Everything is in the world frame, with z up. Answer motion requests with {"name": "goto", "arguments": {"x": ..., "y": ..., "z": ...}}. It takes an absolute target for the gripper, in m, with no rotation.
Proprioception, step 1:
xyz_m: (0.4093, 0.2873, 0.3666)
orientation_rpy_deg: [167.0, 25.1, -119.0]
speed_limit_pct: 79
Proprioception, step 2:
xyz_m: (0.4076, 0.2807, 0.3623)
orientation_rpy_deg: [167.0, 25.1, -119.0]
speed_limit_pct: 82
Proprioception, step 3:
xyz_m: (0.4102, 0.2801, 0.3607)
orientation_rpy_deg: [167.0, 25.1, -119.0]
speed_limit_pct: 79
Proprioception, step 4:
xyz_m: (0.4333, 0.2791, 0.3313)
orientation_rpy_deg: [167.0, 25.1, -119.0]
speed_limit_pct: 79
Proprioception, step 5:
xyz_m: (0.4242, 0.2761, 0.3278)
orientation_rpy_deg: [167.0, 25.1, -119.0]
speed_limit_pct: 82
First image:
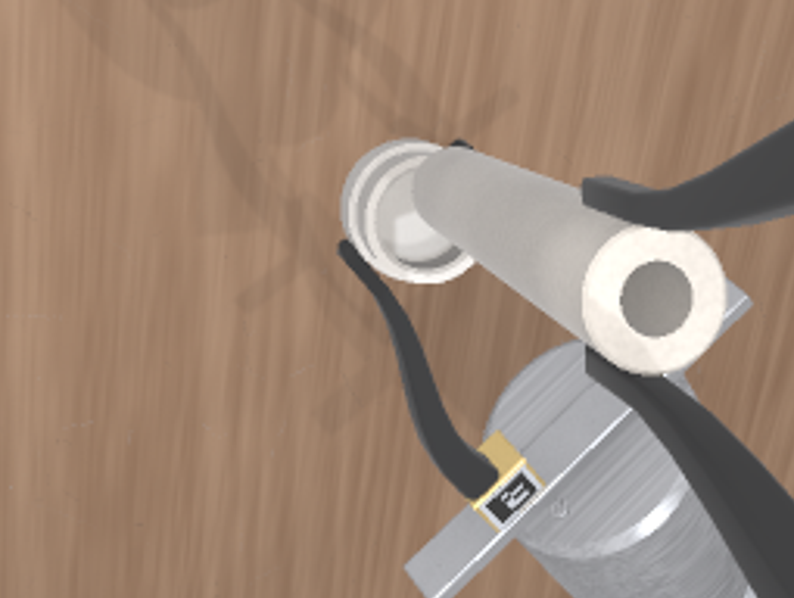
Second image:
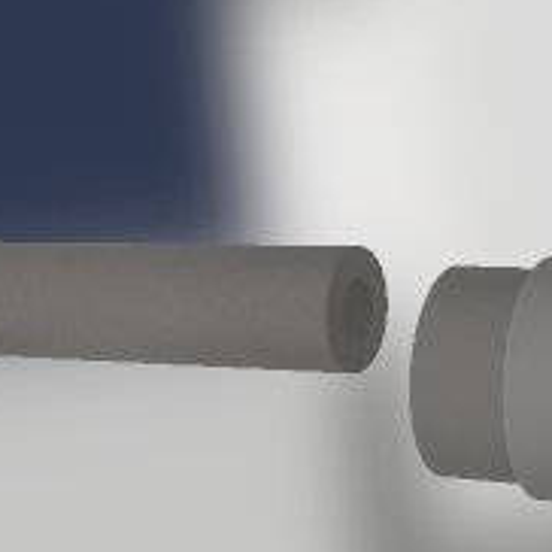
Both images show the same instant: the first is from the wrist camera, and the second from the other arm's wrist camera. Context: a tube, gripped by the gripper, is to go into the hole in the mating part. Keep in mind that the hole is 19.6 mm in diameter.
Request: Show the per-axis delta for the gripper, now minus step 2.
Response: (0.0166, -0.0046, -0.0345)
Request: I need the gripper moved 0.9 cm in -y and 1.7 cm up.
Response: {"name": "goto", "arguments": {"x": 0.4242, "y": 0.2671, "z": 0.3448}}
